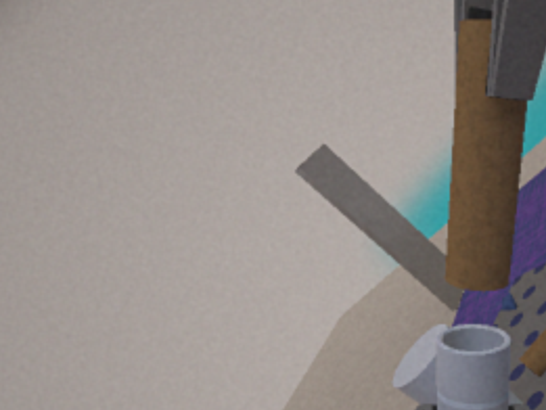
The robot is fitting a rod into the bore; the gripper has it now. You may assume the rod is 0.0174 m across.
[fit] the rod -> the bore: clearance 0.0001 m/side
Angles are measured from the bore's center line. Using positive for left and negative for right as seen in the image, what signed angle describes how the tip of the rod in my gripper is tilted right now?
3.7°

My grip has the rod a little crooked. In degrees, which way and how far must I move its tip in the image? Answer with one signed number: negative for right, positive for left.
-3.7°
